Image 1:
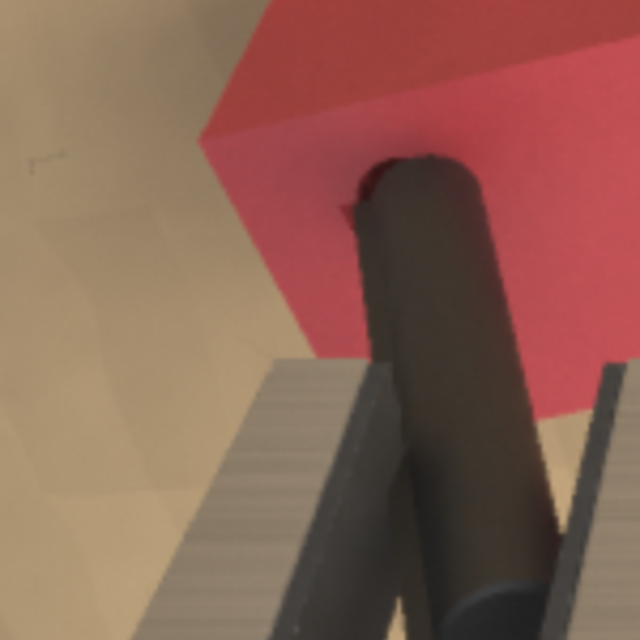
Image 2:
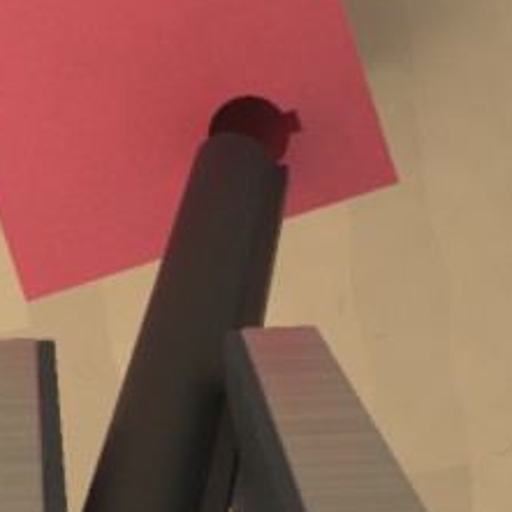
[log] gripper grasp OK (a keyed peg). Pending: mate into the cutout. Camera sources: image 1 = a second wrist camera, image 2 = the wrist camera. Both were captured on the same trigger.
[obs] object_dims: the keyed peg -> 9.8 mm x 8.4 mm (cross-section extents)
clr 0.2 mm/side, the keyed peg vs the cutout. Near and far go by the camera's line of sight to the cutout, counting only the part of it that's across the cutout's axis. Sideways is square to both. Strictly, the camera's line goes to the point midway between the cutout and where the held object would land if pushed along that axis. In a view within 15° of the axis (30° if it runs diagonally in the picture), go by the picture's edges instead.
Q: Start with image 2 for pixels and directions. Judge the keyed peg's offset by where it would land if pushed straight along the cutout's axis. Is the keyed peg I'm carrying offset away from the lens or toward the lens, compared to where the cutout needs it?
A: It's offset away from the lens.

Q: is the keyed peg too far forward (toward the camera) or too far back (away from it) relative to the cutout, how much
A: too far back, 1.2 mm

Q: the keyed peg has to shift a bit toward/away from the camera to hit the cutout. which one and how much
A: toward, 1.2 mm

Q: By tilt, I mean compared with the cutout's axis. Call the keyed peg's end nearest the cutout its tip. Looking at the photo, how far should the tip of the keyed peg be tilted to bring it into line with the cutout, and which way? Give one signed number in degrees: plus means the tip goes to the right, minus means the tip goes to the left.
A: -20°

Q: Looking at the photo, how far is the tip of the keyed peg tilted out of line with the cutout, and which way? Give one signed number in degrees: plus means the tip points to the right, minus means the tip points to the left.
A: 20°

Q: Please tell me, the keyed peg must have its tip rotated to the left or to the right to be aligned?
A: To the left.

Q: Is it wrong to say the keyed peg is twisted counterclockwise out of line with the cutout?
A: Yes

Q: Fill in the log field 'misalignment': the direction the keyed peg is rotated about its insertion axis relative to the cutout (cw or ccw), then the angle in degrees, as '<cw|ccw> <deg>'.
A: cw 16

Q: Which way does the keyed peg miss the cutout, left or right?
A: left

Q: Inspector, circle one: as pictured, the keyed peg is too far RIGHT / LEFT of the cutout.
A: Left

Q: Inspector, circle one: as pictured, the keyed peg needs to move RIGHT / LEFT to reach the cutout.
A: Right
